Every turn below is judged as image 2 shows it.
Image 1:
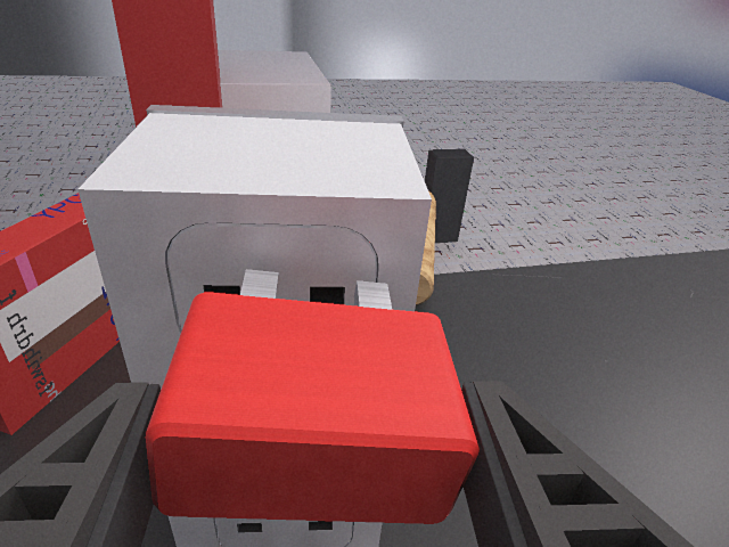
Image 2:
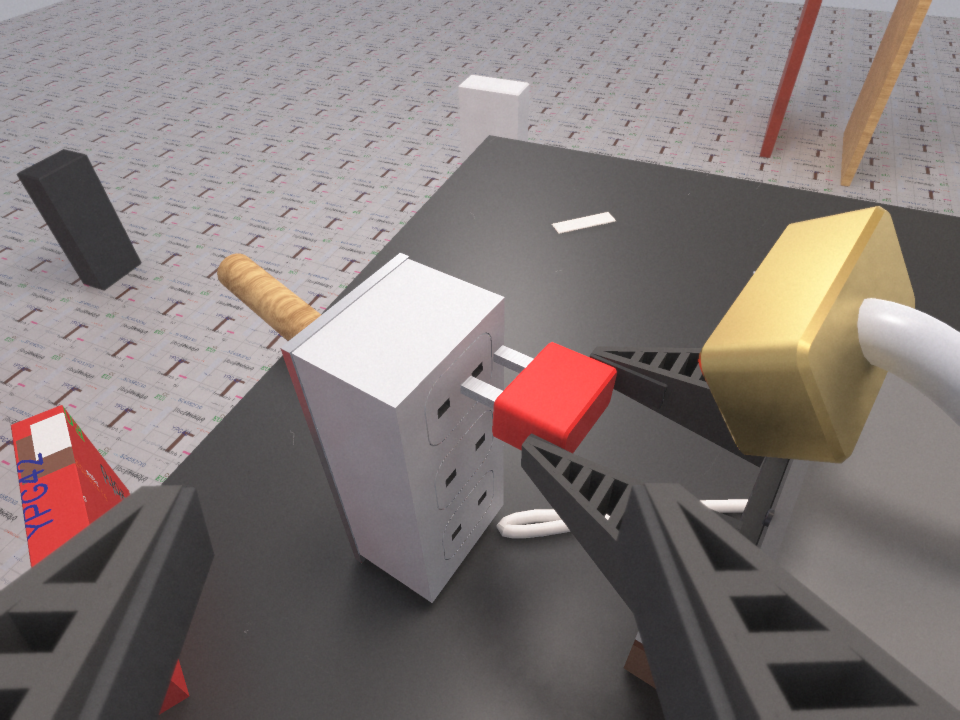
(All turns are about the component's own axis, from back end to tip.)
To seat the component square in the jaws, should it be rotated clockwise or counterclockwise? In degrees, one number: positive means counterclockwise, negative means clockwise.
6.1
